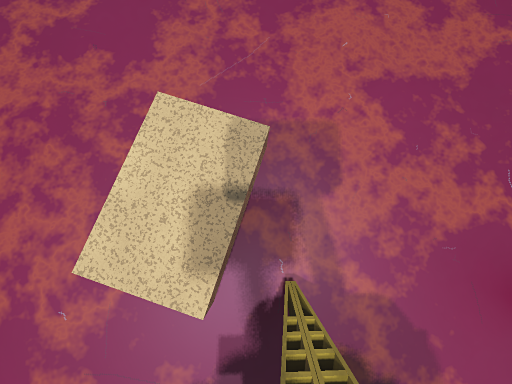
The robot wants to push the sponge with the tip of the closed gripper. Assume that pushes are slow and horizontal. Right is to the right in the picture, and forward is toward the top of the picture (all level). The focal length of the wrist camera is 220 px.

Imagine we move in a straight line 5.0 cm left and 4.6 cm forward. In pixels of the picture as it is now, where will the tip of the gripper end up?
[205, 210]

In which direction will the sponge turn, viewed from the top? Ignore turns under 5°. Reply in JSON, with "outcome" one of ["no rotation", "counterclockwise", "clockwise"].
{"outcome": "no rotation"}
